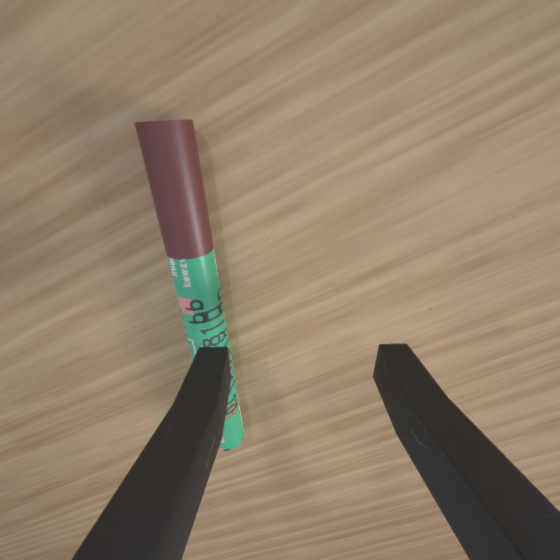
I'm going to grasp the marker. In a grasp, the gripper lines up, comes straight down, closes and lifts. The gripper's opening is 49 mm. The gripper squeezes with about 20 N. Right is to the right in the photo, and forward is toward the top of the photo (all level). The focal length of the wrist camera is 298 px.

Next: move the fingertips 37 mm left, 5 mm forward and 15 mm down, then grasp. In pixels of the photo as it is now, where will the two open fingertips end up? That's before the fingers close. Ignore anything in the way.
(131, 325) and (264, 323)

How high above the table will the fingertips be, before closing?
15 mm

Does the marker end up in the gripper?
No.
